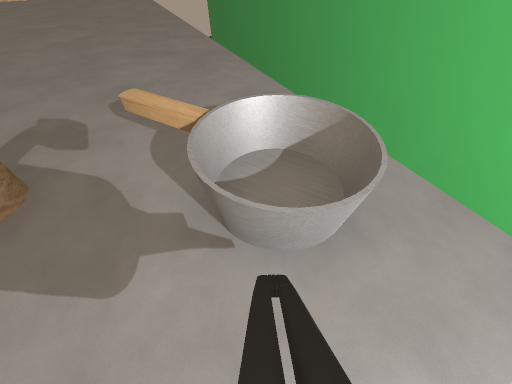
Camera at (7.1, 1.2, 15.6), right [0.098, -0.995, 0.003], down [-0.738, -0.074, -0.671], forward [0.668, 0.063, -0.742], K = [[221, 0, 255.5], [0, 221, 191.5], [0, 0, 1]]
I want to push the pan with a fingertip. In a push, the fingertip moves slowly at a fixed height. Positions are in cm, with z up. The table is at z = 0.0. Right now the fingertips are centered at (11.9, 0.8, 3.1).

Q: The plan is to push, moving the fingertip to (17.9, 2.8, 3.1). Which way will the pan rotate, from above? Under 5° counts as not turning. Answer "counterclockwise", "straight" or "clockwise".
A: clockwise

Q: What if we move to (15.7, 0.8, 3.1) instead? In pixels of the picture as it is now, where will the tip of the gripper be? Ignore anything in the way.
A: (274, 222)

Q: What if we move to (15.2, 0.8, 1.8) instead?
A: (271, 239)

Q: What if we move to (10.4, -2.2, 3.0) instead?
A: (327, 313)

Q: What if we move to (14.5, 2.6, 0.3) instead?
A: (245, 255)
